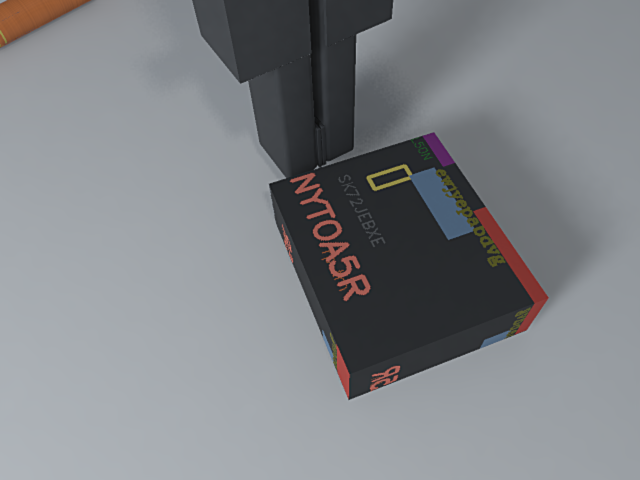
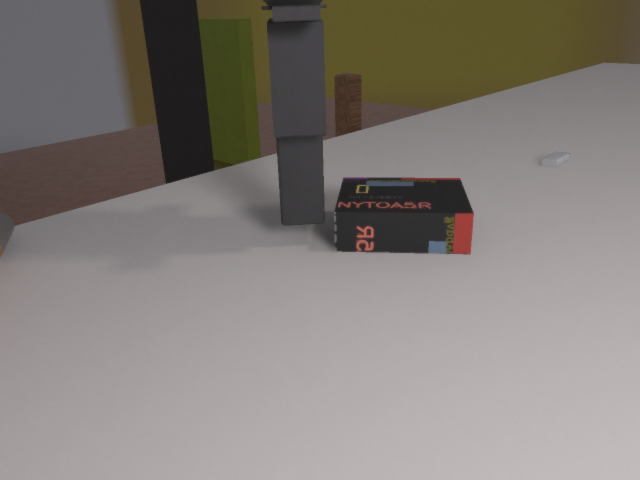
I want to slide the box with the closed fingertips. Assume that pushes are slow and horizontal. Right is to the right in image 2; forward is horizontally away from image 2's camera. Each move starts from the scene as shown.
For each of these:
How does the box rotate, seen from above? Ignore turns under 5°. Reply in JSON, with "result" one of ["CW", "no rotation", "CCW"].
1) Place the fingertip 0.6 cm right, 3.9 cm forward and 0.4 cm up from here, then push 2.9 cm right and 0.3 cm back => {"result": "CW"}
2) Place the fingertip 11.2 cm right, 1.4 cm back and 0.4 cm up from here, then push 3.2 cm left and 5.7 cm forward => {"result": "CCW"}
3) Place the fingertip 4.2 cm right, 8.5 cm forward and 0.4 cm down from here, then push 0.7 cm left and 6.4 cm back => {"result": "CCW"}
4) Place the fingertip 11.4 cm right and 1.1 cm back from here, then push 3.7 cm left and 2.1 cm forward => {"result": "CCW"}
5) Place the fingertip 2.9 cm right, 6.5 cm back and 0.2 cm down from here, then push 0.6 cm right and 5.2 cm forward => {"result": "CW"}
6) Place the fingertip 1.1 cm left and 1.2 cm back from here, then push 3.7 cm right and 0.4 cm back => {"result": "CCW"}
